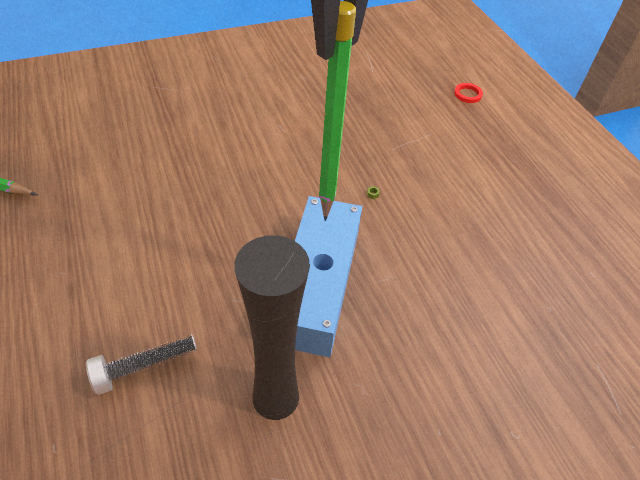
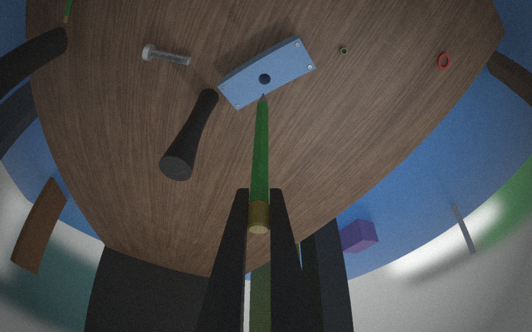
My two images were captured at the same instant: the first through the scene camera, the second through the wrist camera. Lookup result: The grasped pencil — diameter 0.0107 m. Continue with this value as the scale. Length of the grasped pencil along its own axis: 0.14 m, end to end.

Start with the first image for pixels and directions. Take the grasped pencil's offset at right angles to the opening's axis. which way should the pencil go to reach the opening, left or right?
right
